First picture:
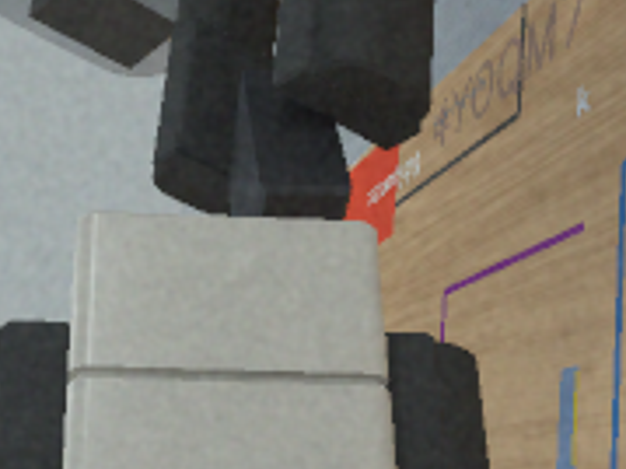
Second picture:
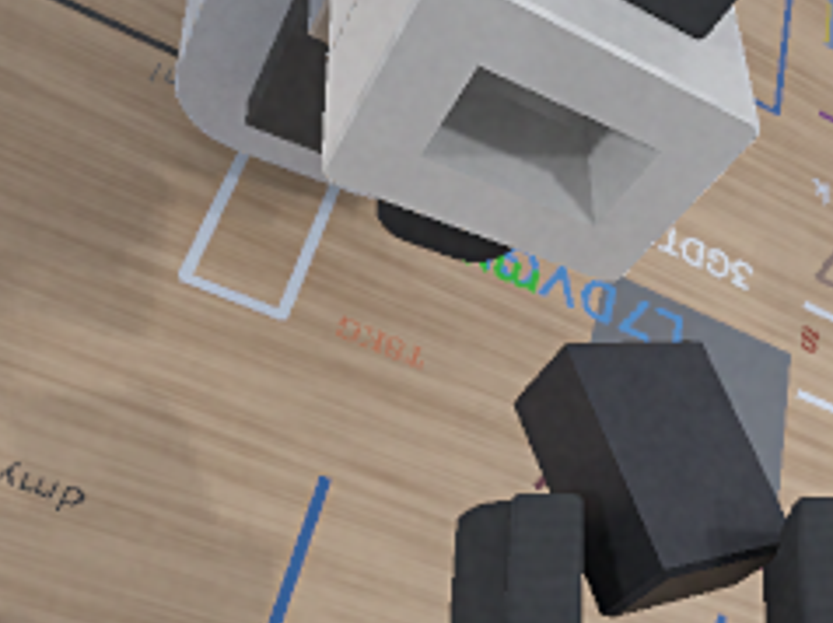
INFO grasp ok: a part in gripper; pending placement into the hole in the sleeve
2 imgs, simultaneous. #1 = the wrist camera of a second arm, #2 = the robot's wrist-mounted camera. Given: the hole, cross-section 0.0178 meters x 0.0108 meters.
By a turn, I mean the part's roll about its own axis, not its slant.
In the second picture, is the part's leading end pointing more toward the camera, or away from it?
away
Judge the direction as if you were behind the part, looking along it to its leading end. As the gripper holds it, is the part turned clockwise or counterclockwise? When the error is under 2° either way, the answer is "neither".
clockwise
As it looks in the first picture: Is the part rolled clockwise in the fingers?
no
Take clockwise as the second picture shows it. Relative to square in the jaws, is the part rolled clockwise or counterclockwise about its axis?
clockwise
